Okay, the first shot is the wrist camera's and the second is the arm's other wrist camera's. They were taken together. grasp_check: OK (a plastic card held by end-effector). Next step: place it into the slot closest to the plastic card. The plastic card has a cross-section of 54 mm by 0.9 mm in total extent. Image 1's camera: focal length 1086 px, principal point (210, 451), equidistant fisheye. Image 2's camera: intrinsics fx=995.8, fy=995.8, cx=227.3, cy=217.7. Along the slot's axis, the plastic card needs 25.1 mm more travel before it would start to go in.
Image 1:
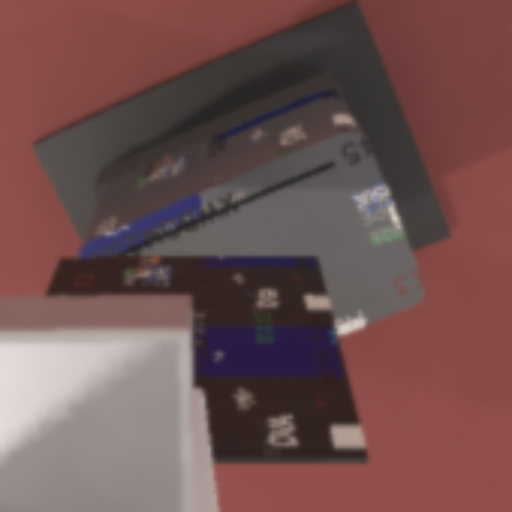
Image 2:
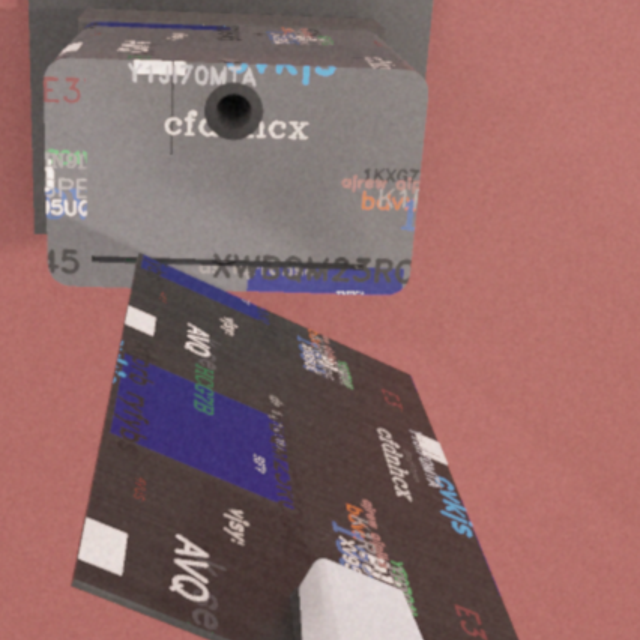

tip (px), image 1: (188, 257)
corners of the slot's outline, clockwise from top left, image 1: (120, 251), (330, 162), (332, 167), (123, 256)
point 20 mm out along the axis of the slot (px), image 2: (229, 302)
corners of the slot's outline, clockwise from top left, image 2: (96, 255), (358, 263), (358, 270), (96, 262)
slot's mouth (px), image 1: (225, 209)

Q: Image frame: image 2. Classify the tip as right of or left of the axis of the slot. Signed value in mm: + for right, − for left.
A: +8.3

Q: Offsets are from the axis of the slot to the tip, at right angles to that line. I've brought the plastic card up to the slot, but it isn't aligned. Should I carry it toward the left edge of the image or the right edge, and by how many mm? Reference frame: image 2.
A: The left edge, 8.3 mm

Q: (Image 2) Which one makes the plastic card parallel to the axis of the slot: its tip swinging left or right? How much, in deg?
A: 0.0 degrees
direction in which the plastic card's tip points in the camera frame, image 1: [0.01, -0.49, 0.87]

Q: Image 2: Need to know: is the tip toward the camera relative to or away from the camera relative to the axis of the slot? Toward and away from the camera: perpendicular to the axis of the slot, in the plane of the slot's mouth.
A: away

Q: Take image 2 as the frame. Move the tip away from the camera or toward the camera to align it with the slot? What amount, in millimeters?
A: 1.4 mm toward
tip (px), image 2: (277, 316)
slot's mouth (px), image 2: (227, 263)
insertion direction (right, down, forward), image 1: [0.01, -0.49, 0.87]

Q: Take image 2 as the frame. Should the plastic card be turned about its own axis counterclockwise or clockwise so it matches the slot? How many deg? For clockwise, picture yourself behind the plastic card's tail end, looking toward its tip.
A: 24.2 degrees counterclockwise

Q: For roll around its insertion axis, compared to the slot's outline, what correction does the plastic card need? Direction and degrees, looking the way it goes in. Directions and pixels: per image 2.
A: Counterclockwise 24.2°
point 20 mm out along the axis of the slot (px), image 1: (225, 235)
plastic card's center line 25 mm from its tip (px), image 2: (287, 383)
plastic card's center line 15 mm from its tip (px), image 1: (186, 282)
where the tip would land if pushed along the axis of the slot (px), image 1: (191, 222)
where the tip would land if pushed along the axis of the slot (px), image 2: (269, 265)
